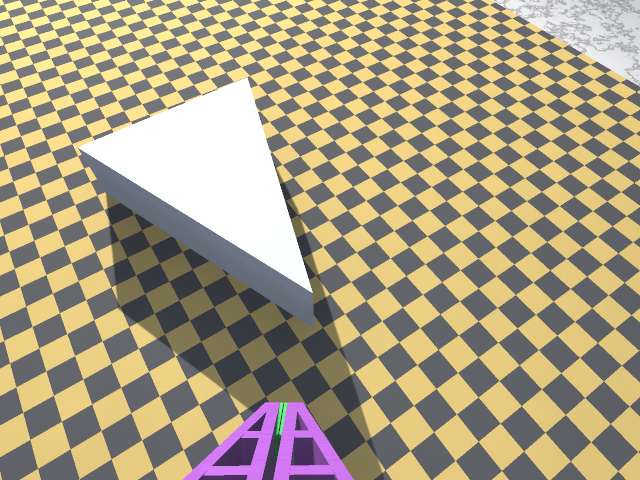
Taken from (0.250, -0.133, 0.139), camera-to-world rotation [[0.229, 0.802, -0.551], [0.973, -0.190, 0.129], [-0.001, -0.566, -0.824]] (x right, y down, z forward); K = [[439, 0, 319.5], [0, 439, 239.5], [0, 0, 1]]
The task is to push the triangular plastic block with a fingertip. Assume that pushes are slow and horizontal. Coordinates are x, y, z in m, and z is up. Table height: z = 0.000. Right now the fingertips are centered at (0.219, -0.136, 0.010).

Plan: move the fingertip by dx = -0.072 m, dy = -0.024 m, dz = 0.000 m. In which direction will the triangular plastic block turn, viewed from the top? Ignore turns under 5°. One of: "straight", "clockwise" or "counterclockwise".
straight
